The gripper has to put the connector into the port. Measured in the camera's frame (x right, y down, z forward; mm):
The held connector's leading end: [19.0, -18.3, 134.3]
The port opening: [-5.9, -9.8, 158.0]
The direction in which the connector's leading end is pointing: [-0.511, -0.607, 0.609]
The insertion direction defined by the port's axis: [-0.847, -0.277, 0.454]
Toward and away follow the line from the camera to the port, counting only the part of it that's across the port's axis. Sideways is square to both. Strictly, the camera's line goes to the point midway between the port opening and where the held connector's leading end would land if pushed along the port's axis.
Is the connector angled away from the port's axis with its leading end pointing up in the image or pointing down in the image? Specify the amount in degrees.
22.8 degrees up
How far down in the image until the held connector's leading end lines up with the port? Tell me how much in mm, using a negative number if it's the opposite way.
+17.1
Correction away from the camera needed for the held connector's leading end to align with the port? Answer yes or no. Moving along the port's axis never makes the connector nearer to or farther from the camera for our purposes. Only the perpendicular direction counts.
yes
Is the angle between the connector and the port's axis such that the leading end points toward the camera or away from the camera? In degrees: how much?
17.9 degrees away
